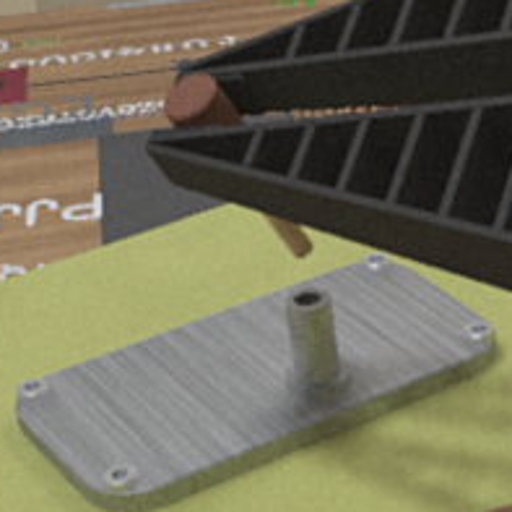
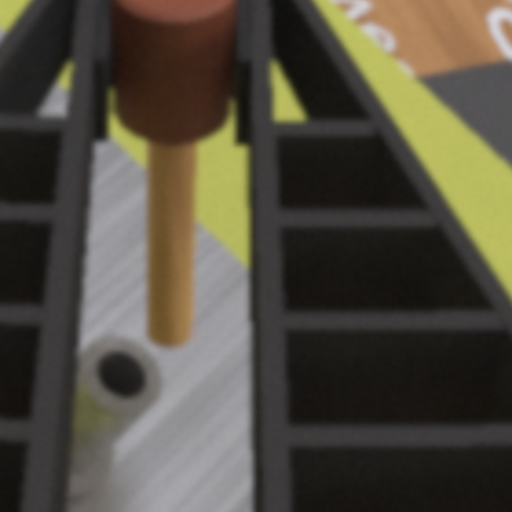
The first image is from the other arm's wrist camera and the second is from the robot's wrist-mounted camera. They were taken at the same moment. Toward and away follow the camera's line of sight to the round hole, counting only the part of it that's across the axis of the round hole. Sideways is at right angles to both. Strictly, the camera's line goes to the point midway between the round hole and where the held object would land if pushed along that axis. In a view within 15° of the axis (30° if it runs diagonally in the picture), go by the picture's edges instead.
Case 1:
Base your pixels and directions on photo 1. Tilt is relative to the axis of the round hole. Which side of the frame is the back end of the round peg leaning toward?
Left
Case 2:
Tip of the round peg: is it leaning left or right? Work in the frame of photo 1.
Right.
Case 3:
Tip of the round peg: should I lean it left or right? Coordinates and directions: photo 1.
Left.
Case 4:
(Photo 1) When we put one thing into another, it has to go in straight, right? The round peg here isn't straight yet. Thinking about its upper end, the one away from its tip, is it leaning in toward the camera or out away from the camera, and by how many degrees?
In toward the camera, 17 degrees.
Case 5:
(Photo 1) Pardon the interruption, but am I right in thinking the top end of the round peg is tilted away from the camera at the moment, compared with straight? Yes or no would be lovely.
No
